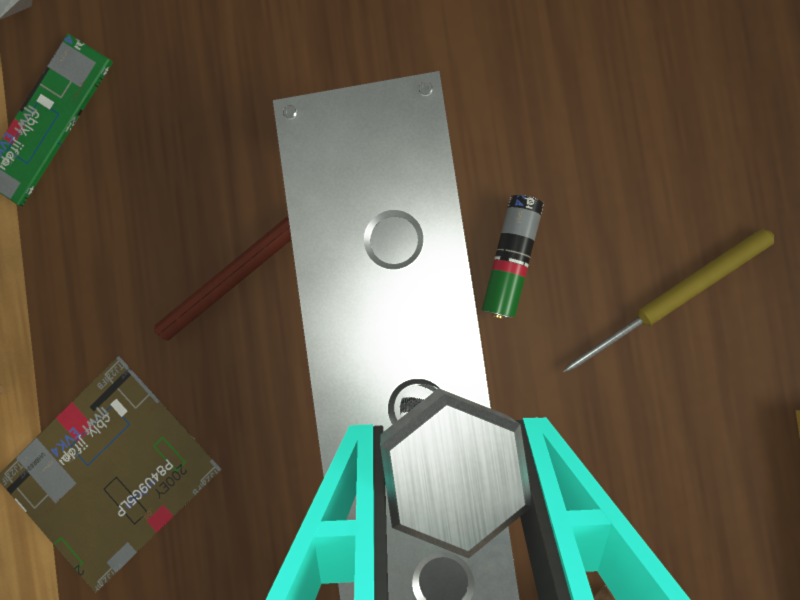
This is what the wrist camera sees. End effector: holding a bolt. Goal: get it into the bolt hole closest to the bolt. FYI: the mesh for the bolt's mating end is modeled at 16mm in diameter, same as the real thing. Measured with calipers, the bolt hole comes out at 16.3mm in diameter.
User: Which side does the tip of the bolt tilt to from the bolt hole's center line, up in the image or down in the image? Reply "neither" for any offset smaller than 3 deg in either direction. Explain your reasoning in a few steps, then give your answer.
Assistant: Tip at (423, 407)
50 mm back along its center line: (435, 431)
If it were straight, that would be at (413, 431)
The difference has a component of 0.1 px up in the image
At about 4.01 px/mm, that's 0.1 / 4.01 = 0.0 mm
Its tail end leans asin(0.0 / 50) = 0° that way
So: neither
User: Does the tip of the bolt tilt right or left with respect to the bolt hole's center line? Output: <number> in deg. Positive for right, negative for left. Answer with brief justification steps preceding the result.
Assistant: Tip at (423, 407)
50 mm back along its center line: (435, 431)
If it were straight, that would be at (413, 431)
The difference has a component of 21.3 px right
At about 3.97 px/mm, that's 21.3 / 3.97 = 5.4 mm
Its tail end leans asin(5.4 / 50) = 6° that way, so its tip points left
So: -6
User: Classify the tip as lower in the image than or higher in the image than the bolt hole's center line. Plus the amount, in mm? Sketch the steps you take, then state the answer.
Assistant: Tip at (423, 407), bolt hole at (418, 408)
Gap along the axis ≈ 1.8 mm
Pushed straight in, it lands at (423, 406)
Its miss has a component of 2.3 px up in the image
Scale that way ≈ 3.02 px/mm
Offset = 2.3 / 3.02 = 0.8 mm
So: higher, 0.8 mm
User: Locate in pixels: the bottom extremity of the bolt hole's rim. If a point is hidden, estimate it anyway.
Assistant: (418, 433)
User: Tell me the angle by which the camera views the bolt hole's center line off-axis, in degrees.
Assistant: 8 deg
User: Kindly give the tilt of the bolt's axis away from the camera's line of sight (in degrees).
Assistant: 8 deg
